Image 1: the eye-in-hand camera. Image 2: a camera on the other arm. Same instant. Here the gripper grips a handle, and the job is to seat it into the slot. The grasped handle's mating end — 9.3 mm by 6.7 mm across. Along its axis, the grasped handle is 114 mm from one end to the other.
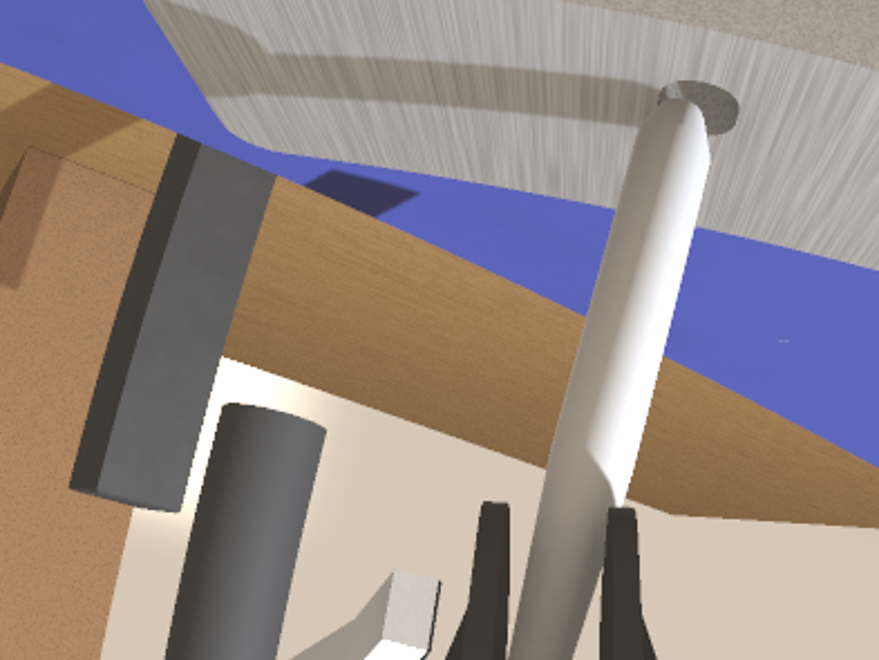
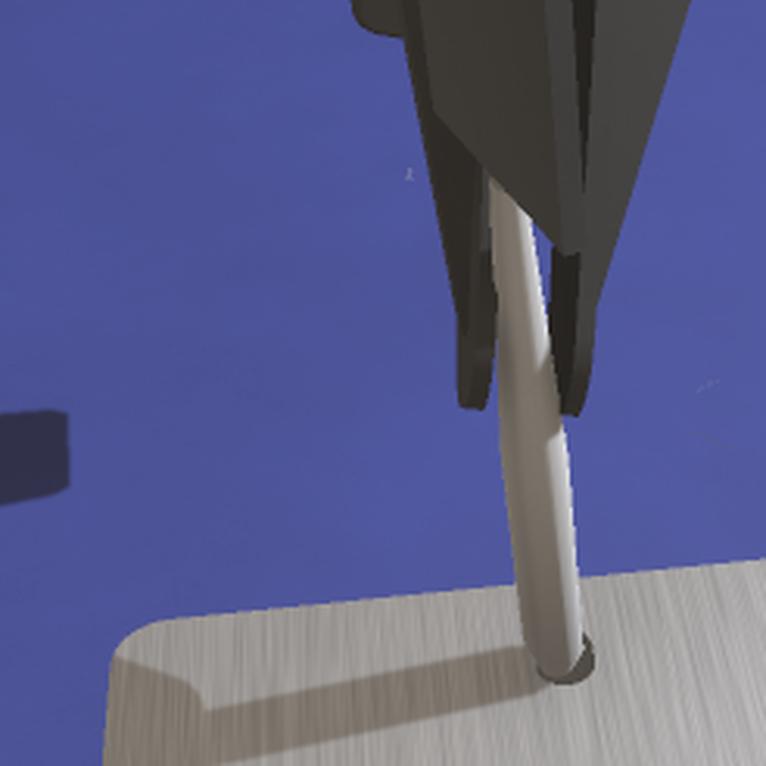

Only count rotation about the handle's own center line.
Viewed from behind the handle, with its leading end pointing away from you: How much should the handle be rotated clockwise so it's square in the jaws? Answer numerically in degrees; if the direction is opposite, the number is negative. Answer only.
21

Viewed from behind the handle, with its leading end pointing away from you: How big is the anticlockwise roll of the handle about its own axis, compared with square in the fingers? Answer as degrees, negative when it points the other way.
21
